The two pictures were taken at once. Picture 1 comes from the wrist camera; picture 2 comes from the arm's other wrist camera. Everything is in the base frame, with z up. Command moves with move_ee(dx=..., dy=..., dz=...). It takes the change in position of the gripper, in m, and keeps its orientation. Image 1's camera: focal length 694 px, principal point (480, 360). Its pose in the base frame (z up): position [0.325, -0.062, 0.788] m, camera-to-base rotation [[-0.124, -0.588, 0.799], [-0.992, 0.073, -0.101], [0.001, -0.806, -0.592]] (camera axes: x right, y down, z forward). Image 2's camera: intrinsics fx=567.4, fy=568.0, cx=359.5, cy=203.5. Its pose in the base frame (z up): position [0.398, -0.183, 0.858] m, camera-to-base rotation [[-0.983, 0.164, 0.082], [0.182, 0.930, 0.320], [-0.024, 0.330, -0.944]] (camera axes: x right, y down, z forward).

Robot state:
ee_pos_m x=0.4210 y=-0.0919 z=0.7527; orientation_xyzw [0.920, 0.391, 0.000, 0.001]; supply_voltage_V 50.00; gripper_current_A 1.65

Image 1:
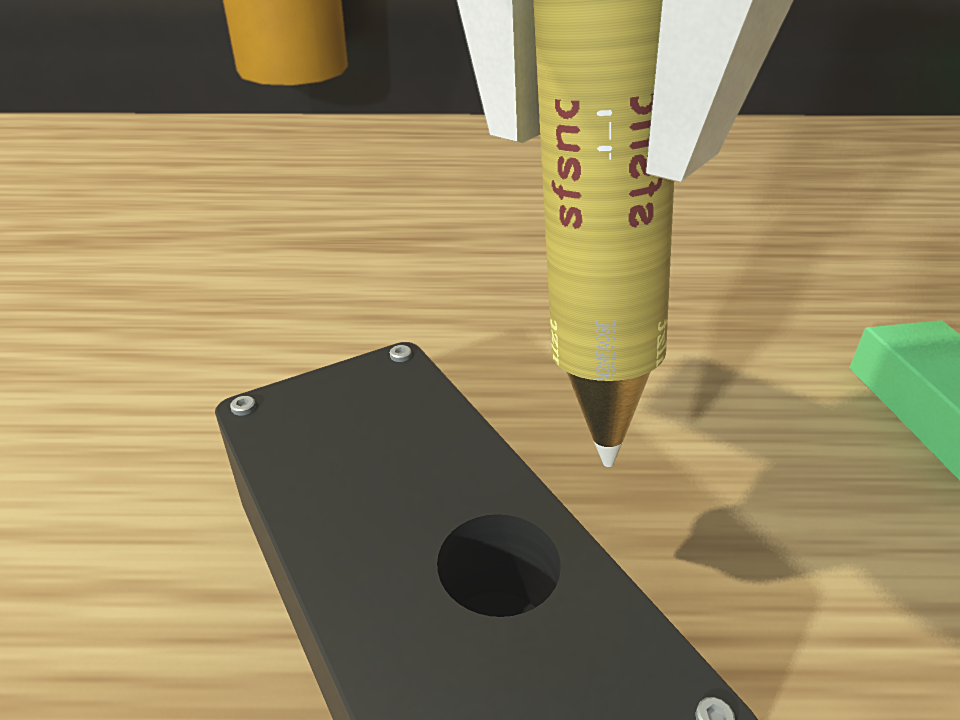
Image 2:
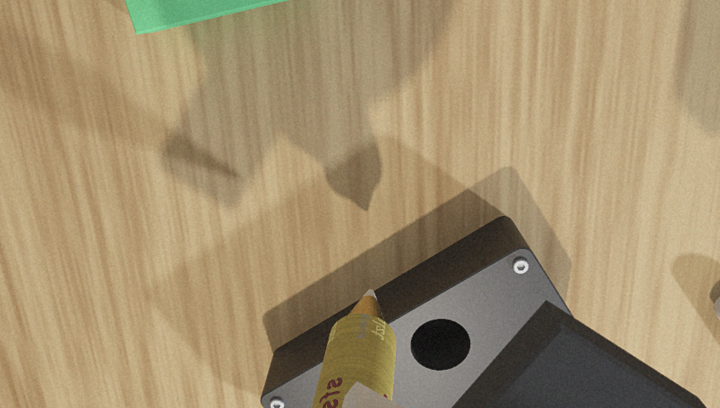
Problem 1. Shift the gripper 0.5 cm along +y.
move_ee(dx=0.0000, dy=0.0050, dz=0.0000)
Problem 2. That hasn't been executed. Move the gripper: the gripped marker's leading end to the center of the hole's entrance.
move_ee(dx=-0.0193, dy=0.0235, dz=-0.0003)
